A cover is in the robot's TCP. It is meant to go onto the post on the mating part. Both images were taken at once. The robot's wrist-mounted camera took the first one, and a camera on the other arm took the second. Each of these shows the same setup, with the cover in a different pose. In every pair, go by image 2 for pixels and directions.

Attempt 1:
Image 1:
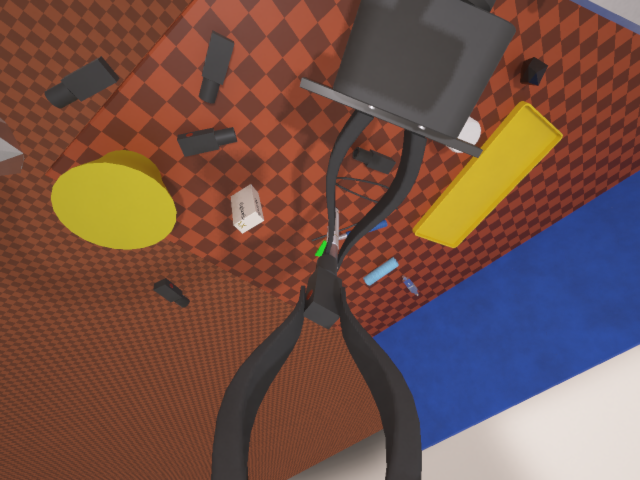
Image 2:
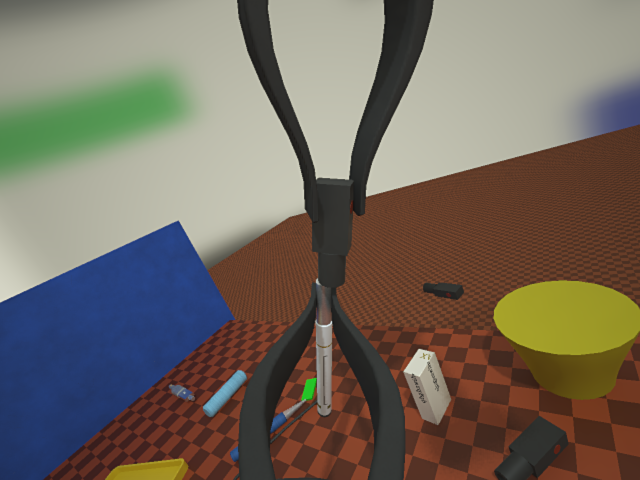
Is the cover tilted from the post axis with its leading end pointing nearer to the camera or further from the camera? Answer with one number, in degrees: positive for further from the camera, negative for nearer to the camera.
-3
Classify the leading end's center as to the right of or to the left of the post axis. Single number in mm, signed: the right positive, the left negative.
5
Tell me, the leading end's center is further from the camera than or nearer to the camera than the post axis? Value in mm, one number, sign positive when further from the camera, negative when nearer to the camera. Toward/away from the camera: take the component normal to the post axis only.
-3
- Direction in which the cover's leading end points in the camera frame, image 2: [-0.01, 0.91, 0.42]

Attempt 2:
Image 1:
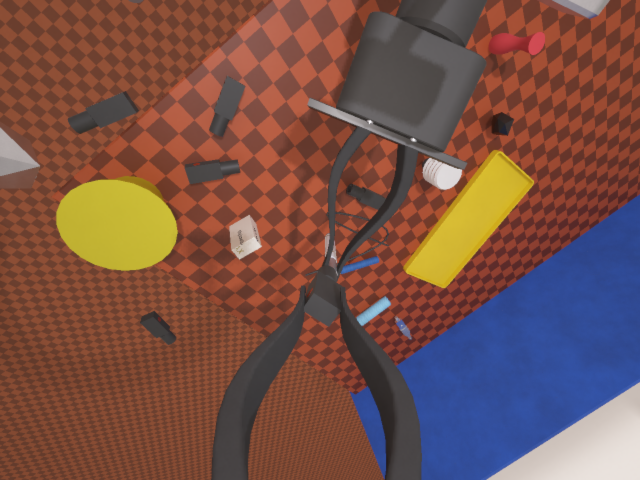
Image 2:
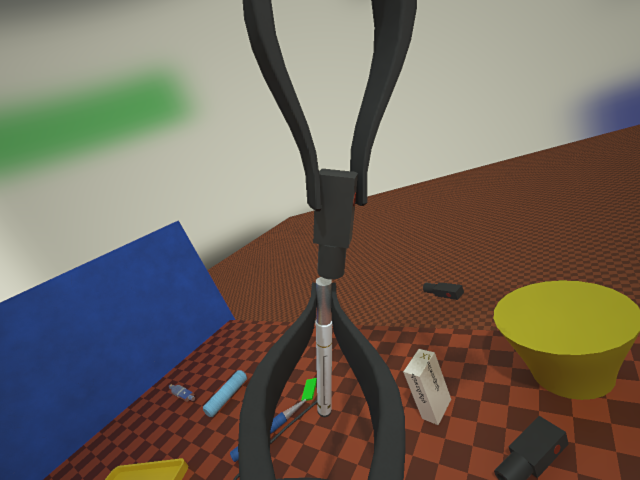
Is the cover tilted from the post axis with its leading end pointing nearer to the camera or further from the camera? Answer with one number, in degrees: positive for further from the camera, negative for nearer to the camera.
-1
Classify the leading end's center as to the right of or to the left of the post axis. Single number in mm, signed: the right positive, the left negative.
4
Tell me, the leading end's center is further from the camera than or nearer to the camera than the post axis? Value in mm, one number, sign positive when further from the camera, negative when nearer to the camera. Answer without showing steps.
-1
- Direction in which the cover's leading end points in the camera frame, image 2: [-0.05, 0.89, 0.45]

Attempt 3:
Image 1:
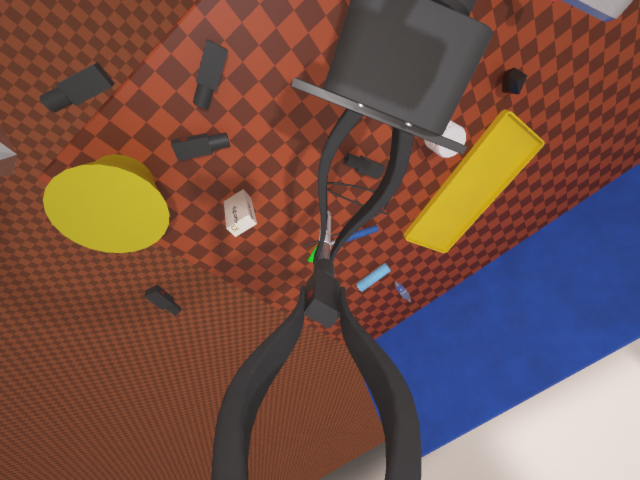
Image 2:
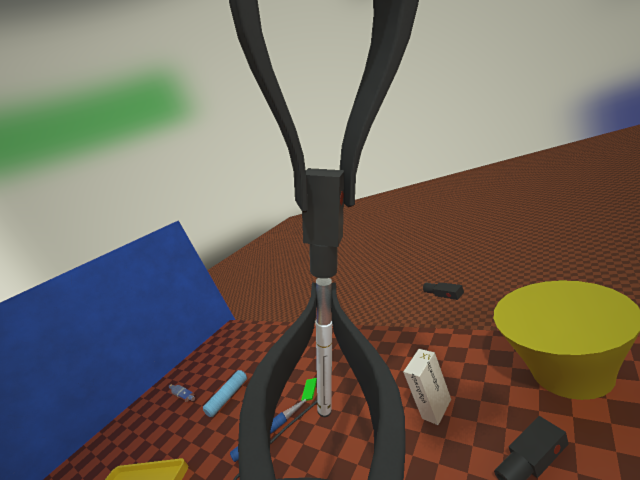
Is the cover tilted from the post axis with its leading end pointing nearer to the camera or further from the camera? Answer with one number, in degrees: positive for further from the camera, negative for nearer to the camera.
0
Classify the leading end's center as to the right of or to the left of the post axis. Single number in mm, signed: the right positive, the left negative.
0
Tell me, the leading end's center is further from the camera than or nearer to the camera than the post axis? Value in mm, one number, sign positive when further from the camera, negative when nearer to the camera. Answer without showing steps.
0
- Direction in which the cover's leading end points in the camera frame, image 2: [0.00, 0.88, 0.47]
